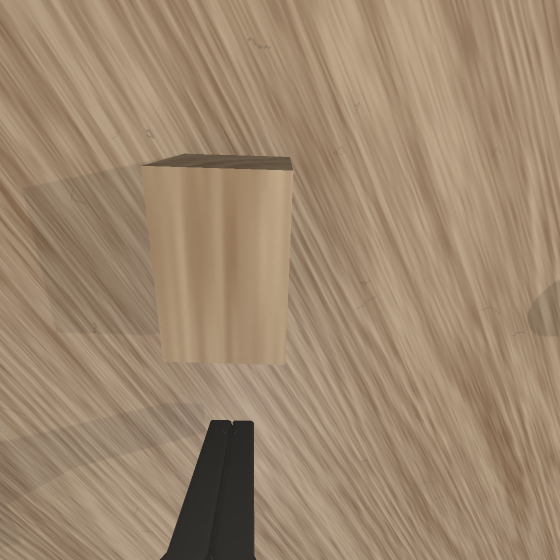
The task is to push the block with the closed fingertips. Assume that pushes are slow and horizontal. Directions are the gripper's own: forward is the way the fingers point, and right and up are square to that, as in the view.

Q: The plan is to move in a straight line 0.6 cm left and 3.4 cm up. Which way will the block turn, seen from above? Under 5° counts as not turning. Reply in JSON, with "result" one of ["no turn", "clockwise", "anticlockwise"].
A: {"result": "clockwise"}

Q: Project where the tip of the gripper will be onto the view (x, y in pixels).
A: [196, 306]

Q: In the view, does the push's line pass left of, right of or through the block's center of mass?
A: Left of it
